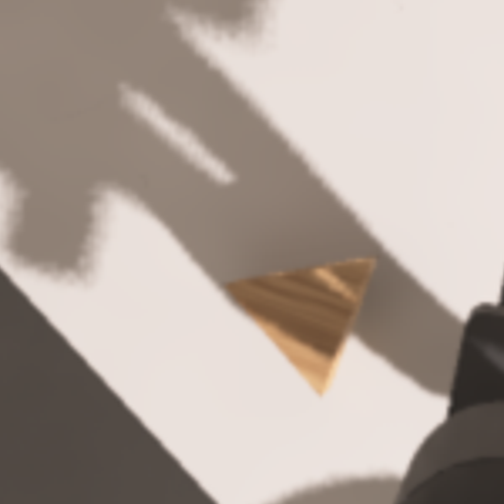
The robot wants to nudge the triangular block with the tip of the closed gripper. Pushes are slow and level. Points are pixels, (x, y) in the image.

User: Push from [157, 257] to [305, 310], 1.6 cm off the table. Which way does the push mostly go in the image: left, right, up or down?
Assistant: right

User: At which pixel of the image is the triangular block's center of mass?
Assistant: [310, 310]

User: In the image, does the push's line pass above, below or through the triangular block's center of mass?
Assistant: Through it

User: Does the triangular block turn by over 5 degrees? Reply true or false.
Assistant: false
